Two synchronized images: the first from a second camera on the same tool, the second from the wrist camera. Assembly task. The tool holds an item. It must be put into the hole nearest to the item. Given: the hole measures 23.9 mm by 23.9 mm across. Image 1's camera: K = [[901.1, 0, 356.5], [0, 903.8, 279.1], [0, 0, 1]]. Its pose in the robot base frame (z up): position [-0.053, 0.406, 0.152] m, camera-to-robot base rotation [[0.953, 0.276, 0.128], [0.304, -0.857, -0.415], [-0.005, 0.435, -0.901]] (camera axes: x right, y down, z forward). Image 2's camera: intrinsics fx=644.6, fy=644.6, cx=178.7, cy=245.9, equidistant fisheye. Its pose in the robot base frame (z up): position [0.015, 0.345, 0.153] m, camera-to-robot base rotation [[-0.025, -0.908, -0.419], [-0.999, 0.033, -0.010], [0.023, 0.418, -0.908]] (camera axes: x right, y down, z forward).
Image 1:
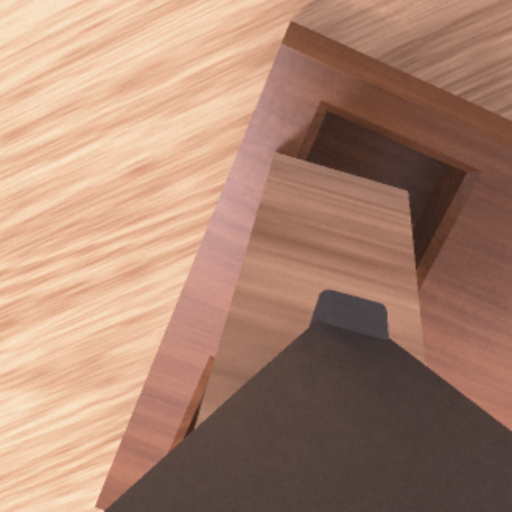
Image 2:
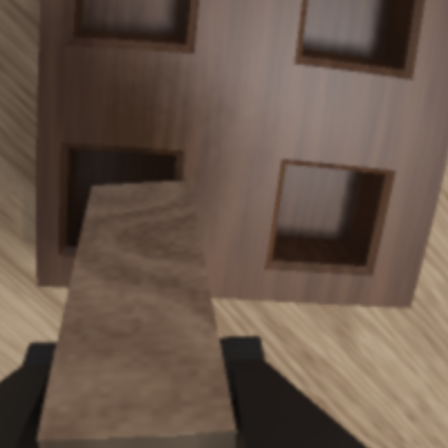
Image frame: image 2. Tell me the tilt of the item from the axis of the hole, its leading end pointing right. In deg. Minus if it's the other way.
-1
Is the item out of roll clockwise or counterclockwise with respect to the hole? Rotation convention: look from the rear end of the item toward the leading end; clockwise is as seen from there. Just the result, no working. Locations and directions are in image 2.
counterclockwise
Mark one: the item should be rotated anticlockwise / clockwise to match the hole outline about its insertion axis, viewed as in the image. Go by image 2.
clockwise
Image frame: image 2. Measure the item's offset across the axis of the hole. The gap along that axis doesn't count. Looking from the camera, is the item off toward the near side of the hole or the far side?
Far side
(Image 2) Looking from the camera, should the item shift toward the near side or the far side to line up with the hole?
Near side
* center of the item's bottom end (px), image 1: [322, 232]
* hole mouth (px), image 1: [366, 212]
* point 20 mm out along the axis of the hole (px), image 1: [367, 265]
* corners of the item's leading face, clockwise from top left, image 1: [274, 151], [407, 190], [367, 306], [241, 272]
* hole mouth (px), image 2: [119, 204]
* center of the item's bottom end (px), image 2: [143, 227]
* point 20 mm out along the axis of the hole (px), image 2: [112, 241]
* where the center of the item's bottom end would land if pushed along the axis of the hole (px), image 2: [143, 227]
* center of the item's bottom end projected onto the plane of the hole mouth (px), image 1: [322, 231]
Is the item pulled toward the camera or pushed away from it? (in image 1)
pushed
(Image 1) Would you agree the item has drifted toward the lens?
No
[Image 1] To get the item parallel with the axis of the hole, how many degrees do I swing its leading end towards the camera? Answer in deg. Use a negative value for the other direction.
-1
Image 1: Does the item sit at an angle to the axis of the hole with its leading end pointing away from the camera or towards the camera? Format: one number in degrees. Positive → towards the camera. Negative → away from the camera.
1
